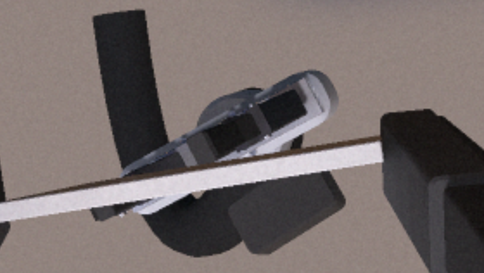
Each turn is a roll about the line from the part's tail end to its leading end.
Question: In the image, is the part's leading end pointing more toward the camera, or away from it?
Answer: away

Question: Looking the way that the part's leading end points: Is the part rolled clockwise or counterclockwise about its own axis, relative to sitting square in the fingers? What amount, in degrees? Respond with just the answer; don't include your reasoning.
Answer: 4.1 deg counterclockwise

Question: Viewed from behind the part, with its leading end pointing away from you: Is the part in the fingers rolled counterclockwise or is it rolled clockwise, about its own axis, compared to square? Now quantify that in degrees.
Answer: 4.1 deg counterclockwise

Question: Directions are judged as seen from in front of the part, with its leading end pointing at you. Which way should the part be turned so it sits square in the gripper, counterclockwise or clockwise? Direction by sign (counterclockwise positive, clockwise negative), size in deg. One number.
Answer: 4.1
